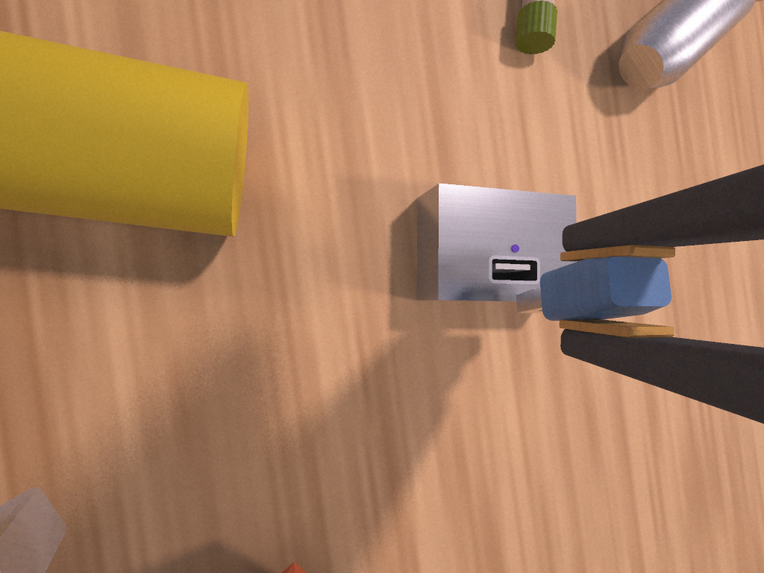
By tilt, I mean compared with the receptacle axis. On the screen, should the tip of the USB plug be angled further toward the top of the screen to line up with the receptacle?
Yes
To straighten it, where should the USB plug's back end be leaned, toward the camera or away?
It should be leaned away from the camera.
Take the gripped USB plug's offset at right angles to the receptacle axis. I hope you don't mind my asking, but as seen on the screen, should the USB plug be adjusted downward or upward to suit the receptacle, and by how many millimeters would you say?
Upward, 8 mm
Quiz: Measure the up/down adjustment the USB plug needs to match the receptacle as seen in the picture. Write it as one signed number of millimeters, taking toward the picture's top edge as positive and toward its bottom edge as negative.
+8 mm
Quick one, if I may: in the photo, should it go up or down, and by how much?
Up, 8 mm
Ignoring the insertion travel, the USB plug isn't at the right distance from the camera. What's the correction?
Bring it closer to the camera.
